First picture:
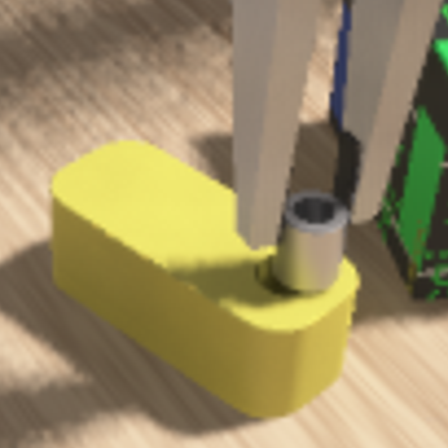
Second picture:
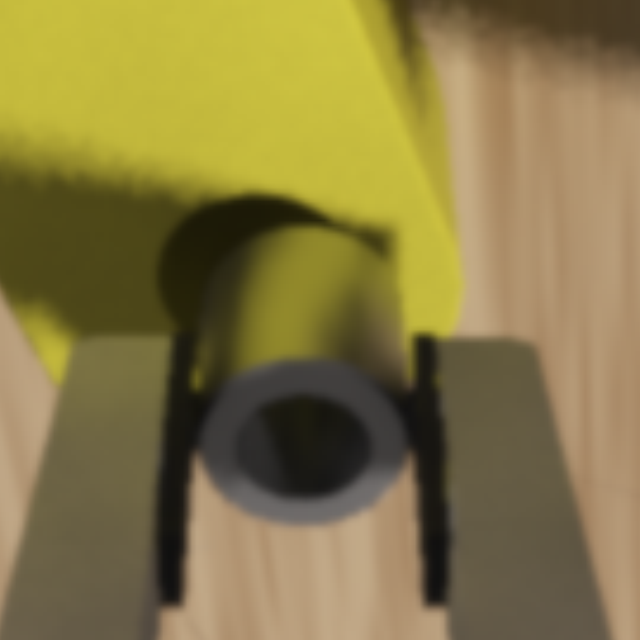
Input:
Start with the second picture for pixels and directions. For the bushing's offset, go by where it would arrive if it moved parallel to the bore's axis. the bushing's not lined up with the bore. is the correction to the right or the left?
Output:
to the left
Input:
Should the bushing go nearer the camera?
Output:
Yes
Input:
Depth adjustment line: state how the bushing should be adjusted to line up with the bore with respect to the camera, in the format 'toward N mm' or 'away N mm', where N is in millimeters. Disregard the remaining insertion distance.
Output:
toward 1.5 mm
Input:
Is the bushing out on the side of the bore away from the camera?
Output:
Yes
